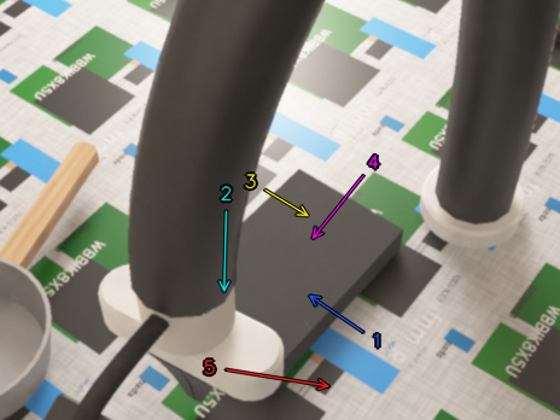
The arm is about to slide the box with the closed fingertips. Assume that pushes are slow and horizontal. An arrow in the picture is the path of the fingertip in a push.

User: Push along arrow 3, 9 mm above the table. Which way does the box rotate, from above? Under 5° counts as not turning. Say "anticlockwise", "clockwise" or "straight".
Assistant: clockwise
